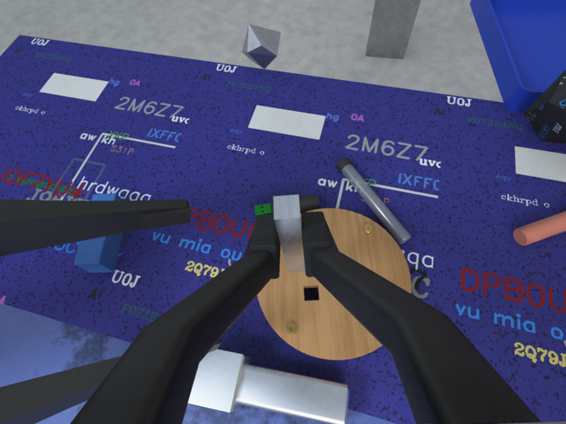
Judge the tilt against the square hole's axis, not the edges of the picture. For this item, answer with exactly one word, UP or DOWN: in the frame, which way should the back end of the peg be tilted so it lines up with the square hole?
UP

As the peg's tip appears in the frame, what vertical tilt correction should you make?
Tip tilted down

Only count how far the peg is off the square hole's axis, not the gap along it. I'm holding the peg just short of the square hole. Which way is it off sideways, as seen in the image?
Left.

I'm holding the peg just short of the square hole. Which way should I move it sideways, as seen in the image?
Right.

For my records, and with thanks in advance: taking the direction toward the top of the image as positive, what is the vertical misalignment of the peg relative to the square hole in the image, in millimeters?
+2 mm
